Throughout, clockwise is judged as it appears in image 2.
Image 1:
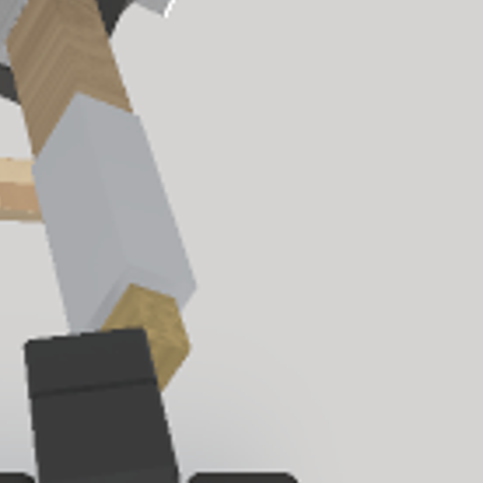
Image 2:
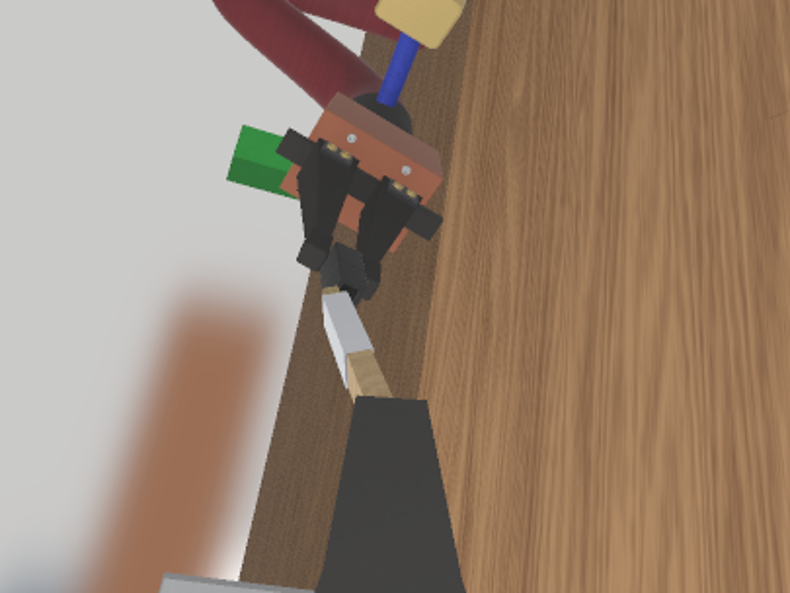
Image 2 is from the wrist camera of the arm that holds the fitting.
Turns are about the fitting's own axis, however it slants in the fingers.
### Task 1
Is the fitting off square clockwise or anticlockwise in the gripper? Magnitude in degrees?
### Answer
Anticlockwise, 6°

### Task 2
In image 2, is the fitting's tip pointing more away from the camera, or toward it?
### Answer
Away
